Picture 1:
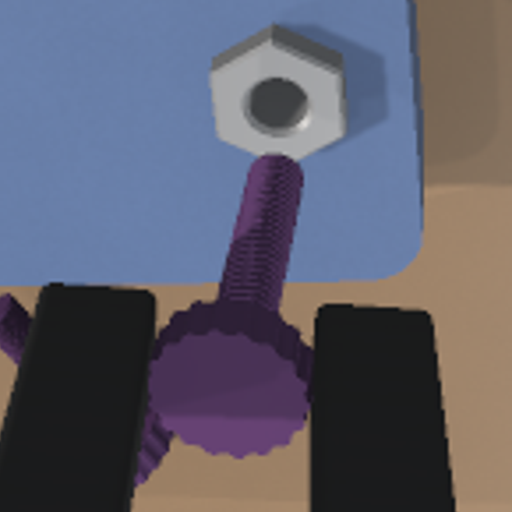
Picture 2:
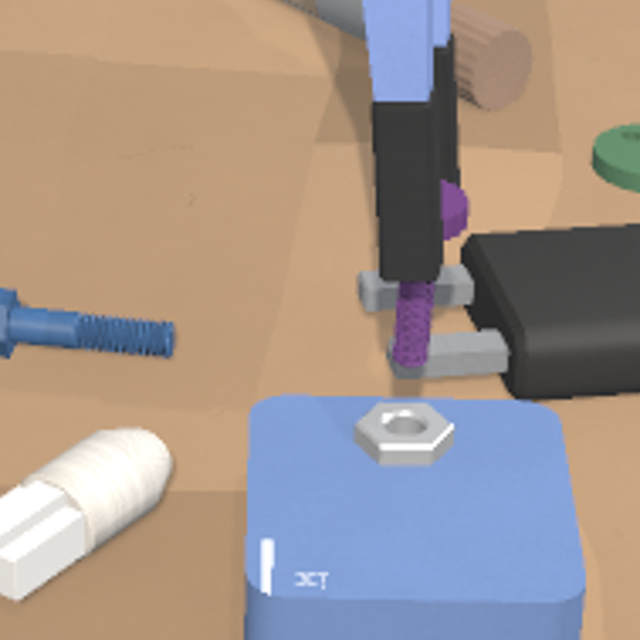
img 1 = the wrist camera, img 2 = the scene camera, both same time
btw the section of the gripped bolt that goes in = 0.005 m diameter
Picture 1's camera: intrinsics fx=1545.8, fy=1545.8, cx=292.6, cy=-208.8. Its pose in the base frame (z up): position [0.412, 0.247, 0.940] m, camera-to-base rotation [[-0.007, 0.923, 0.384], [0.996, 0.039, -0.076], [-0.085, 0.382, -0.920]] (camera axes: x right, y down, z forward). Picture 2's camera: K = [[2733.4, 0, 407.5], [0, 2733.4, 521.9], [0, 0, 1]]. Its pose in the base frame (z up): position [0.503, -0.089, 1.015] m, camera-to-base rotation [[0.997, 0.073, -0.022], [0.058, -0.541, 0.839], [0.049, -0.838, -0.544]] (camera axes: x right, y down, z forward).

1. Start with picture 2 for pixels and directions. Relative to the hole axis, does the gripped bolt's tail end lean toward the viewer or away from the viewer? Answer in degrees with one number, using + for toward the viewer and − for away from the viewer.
3

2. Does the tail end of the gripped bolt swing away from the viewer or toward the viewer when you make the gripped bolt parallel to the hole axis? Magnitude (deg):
away, 3°

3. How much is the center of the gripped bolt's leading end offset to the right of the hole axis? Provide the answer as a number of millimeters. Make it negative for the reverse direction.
0.2

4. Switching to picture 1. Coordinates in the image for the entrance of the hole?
[277, 107]

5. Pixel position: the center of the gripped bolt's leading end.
[276, 175]

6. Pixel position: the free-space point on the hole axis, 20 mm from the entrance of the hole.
[254, 249]

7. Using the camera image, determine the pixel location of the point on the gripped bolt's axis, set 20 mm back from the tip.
[238, 345]

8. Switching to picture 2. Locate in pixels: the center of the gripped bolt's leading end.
[410, 358]

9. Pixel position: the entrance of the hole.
[404, 423]

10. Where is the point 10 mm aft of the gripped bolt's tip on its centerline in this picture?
[415, 295]

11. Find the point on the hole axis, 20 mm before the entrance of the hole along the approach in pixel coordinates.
[411, 295]

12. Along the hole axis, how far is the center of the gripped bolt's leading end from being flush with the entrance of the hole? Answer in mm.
9.9 mm

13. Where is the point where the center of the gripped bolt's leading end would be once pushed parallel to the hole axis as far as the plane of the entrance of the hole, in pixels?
[406, 420]

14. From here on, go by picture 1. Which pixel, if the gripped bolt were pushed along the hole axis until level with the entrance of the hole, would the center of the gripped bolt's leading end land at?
[287, 109]
